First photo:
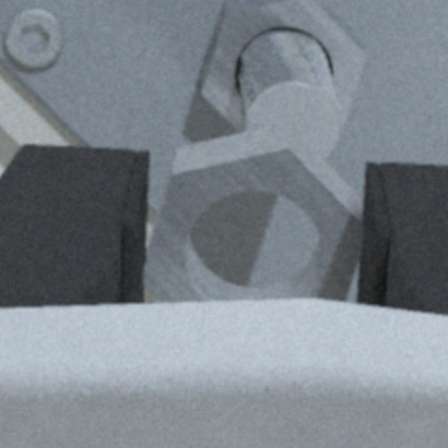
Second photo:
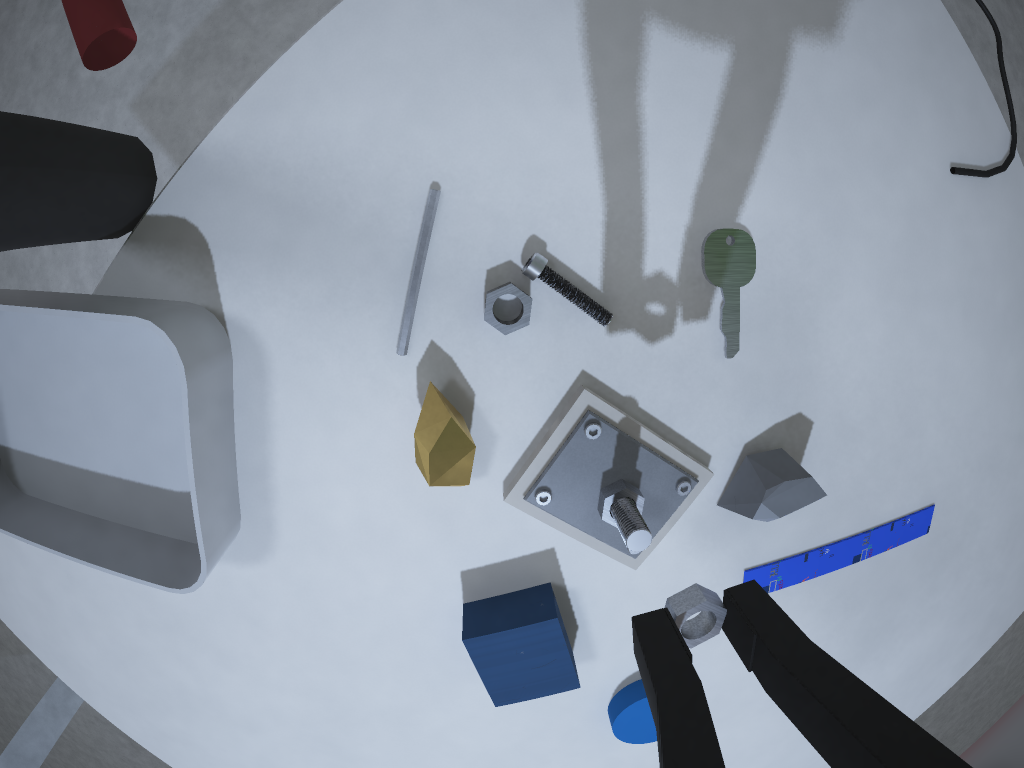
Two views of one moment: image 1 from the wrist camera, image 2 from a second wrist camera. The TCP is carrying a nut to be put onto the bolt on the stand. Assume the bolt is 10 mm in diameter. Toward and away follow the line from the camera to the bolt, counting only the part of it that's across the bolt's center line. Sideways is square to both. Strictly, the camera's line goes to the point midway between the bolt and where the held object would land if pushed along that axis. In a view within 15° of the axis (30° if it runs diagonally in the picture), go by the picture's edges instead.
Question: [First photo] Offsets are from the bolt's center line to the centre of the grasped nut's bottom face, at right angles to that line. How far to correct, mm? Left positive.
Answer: -4.8 mm
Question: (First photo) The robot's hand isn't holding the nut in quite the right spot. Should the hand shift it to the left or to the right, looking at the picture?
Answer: It should shift it to the right.
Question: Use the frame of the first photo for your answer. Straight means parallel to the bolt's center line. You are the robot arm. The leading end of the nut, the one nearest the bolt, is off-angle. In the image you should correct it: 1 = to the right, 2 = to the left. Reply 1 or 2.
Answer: 2
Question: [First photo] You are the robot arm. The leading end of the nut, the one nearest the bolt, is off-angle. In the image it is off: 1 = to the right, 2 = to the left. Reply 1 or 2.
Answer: 1
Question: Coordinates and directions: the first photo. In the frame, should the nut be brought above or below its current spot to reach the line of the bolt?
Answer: Below
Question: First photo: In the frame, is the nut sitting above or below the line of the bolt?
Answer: Above
